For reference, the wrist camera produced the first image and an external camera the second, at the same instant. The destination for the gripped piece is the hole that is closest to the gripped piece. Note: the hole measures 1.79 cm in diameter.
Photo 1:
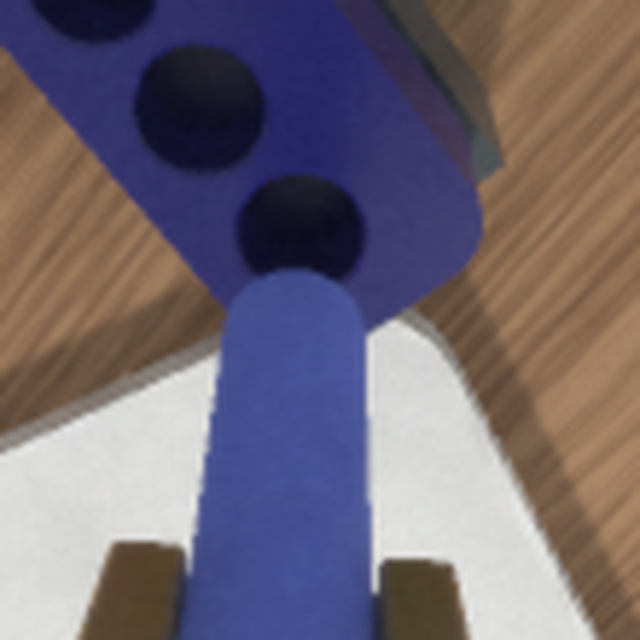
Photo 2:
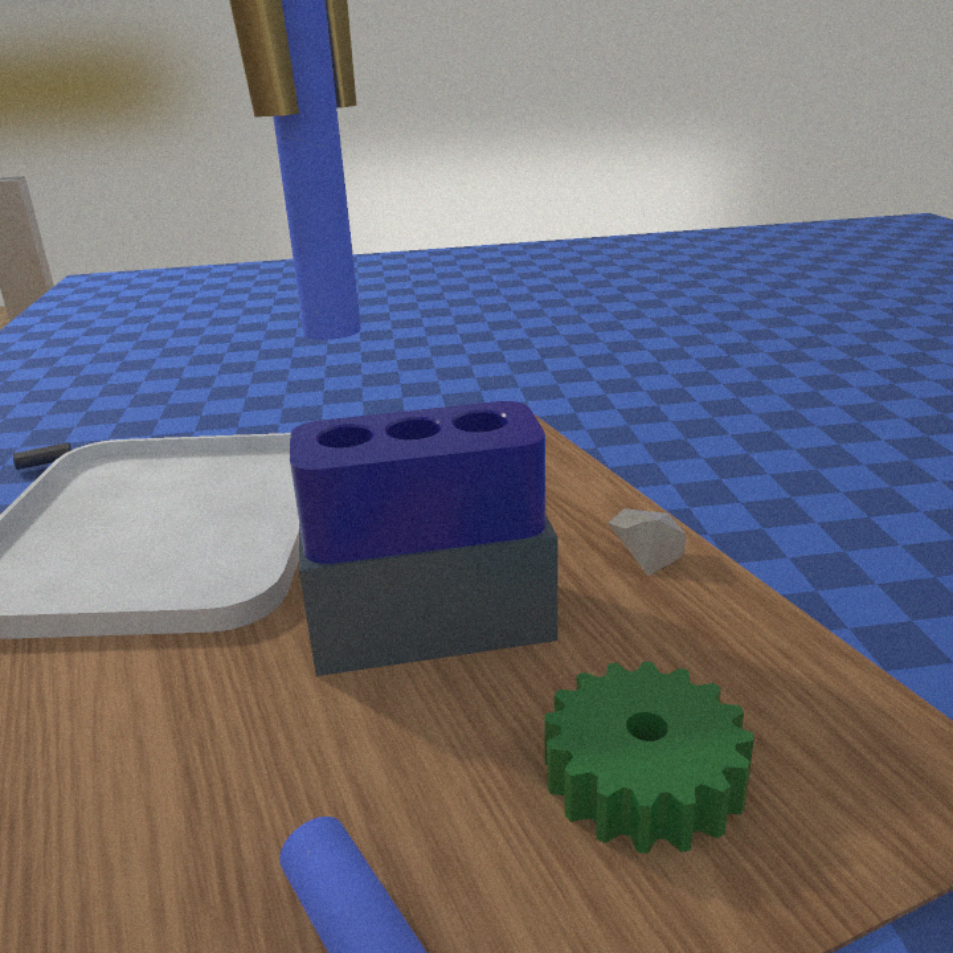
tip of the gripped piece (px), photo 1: x=294, y=337
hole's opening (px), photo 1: x=300, y=236
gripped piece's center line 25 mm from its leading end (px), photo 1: x=289, y=426
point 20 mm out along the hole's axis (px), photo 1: x=296, y=289
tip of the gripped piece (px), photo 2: x=332, y=330
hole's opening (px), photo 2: x=345, y=435
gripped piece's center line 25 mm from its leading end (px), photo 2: x=322, y=249
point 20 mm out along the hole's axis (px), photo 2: x=338, y=377
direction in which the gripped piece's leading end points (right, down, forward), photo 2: [0.05, 0.89, 0.45]
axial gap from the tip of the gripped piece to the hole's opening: 35 mm
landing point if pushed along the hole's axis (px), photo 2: x=345, y=435
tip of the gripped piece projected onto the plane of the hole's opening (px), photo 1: x=301, y=236
